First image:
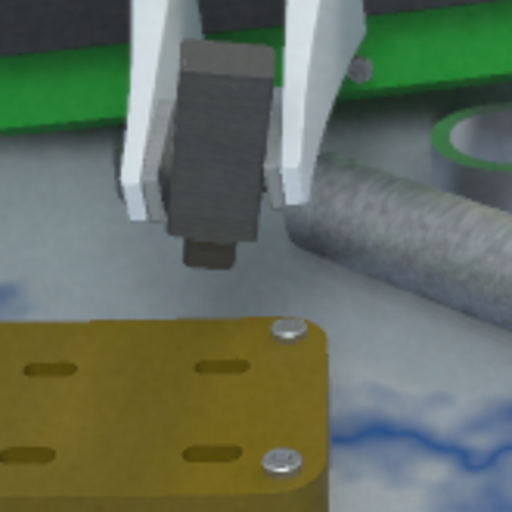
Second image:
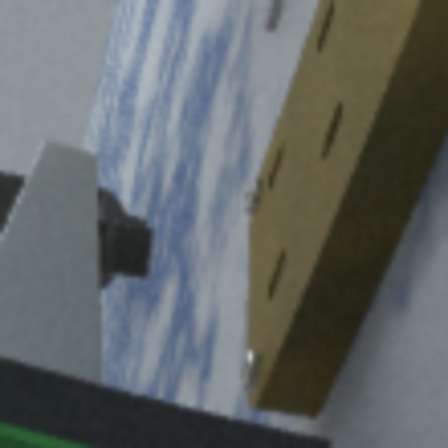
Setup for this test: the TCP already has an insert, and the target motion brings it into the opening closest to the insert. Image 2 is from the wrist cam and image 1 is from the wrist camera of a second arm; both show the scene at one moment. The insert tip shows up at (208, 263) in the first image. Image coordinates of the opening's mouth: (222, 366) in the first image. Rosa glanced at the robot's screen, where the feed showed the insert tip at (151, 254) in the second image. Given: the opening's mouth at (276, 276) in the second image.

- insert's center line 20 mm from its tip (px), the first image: (219, 135)
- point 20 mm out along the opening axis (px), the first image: (210, 240)
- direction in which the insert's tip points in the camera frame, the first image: [-0.16, 0.92, 0.36]
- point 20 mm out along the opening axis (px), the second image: (118, 244)
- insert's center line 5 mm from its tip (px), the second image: (110, 248)
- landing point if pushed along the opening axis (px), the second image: (277, 279)
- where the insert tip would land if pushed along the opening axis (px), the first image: (217, 362)
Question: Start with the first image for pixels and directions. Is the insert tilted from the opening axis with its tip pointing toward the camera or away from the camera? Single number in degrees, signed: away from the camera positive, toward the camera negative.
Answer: 6
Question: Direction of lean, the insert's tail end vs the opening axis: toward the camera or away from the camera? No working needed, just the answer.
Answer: toward
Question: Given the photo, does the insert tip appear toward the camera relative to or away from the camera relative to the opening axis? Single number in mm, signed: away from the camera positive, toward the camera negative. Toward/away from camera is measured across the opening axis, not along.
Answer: 1.3
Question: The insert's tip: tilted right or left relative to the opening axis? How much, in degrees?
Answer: 8 deg left
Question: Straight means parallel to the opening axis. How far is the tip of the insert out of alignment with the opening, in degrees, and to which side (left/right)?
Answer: 8 degrees, left
